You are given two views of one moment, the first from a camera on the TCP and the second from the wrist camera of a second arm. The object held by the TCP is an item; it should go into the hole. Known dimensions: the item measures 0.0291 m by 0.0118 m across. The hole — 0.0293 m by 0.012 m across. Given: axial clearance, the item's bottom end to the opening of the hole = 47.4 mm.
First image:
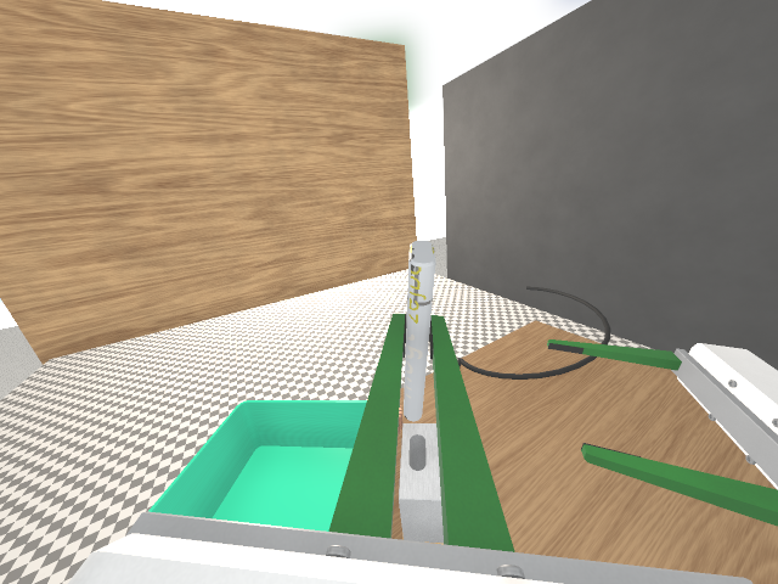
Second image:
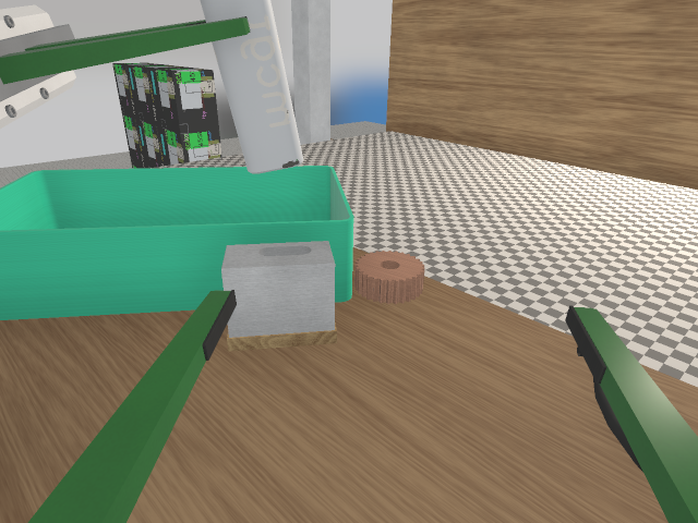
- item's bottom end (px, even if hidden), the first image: [412, 402]
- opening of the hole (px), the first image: [417, 451]
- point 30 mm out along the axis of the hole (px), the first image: [414, 419]
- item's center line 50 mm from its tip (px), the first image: [416, 344]
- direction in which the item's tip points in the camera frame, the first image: [0.01, 0.86, 0.52]
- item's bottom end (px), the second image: [276, 167]
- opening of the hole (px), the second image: [285, 250]
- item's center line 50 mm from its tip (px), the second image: [251, 63]
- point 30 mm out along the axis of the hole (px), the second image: [282, 199]
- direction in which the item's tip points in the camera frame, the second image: [0.14, 0.83, 0.54]
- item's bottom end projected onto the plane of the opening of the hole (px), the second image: [280, 250]
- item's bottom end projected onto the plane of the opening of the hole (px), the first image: [417, 454]
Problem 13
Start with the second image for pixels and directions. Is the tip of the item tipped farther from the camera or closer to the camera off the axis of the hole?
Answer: farther
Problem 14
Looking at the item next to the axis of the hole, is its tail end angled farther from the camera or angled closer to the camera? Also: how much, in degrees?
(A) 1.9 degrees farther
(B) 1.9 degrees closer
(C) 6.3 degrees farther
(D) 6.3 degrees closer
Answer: D
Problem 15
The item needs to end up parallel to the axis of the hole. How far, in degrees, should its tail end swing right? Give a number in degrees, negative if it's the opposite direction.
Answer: 10.1
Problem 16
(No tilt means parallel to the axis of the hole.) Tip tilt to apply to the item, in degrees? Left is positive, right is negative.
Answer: +10.1°
